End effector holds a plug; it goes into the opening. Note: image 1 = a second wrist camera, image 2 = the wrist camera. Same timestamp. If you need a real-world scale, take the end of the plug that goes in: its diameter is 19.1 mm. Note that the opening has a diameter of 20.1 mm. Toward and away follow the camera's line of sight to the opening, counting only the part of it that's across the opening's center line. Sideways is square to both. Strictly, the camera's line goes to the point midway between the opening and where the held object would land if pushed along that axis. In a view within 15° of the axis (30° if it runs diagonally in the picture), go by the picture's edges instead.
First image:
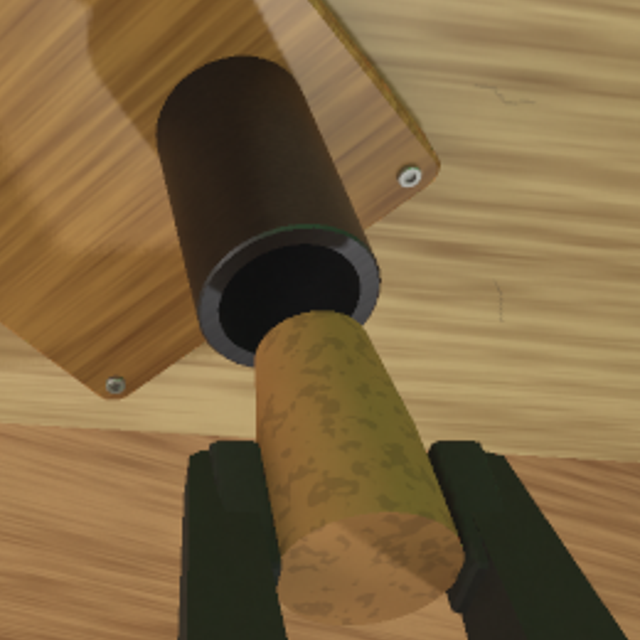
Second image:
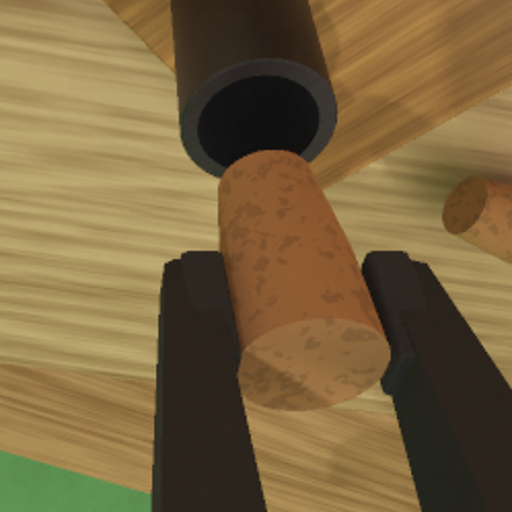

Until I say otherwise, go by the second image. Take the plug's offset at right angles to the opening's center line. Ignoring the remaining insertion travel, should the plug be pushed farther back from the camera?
No.

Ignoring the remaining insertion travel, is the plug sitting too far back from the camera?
Yes.

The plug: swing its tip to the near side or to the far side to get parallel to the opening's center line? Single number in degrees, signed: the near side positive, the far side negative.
-1

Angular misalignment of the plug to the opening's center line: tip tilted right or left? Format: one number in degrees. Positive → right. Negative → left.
-3

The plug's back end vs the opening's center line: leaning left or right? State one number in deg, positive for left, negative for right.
-3

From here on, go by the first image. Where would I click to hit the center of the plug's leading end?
(311, 355)

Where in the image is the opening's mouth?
(289, 302)

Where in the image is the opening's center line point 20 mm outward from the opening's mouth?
(321, 401)

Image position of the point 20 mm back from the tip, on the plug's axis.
(340, 466)

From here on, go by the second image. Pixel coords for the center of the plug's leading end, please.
(265, 186)

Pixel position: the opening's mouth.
(257, 126)

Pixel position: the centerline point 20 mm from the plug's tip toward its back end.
(288, 279)

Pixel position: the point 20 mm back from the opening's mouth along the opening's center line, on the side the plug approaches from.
(271, 206)

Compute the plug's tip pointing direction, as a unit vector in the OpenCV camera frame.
[0.00, -0.73, 0.68]

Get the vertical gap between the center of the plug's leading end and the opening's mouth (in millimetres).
13

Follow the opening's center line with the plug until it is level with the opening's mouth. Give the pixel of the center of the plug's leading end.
(256, 134)

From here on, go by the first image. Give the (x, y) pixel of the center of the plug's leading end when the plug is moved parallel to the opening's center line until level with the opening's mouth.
(290, 292)

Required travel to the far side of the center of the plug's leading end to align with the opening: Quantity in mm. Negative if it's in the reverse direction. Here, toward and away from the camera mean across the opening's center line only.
+2

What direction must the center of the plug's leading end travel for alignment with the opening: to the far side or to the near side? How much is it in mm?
2 mm to the far side
